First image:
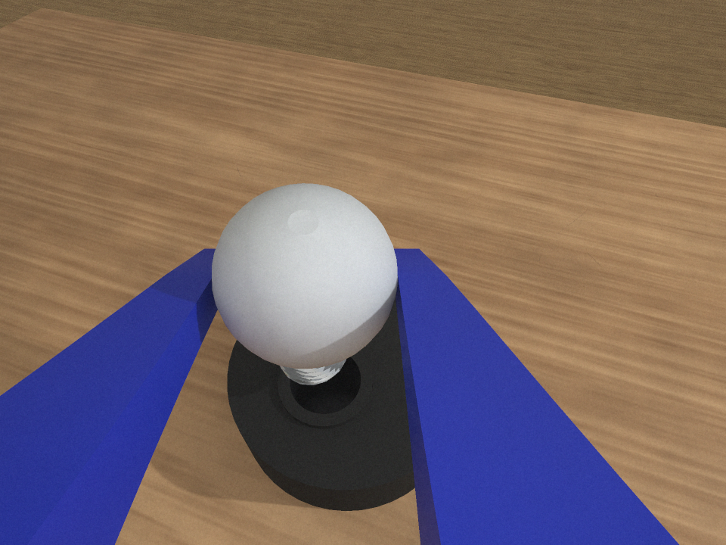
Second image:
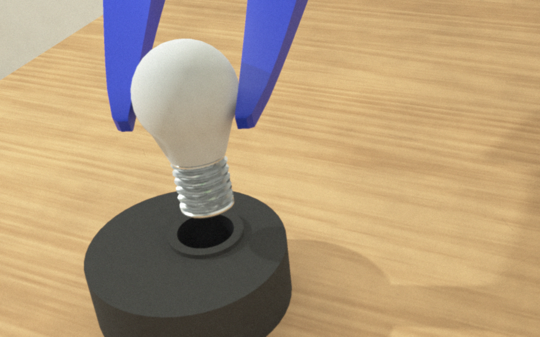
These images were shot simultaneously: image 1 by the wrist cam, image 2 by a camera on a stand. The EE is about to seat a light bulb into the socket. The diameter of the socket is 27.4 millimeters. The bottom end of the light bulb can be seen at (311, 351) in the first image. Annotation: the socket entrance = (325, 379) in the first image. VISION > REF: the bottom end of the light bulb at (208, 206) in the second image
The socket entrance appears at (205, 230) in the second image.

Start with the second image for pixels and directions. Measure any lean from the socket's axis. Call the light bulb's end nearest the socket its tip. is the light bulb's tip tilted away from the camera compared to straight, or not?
no
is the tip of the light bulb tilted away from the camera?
no
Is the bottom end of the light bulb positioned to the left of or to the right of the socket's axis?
right
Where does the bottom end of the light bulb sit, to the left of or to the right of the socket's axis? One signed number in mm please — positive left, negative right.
-3
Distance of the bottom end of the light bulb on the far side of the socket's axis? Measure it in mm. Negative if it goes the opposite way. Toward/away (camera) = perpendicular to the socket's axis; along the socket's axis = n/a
-4
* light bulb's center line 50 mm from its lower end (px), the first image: (307, 285)
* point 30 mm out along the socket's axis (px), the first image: (319, 339)
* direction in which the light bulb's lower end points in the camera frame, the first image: [-0.07, 0.50, 0.86]
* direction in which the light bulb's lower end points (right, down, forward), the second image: [0.15, 0.91, 0.39]
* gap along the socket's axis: 16 mm
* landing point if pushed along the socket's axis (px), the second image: (212, 234)
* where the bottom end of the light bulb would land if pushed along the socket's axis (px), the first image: (315, 372)
